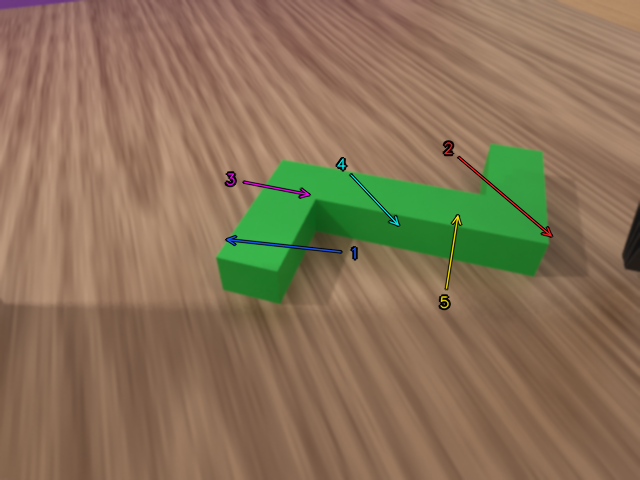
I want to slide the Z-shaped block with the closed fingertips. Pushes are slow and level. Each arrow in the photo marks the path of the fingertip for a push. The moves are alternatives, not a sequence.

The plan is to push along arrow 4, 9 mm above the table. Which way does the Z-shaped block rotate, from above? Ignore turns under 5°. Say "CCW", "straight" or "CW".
CCW

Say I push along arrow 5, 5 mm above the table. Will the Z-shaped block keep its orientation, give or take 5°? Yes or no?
No
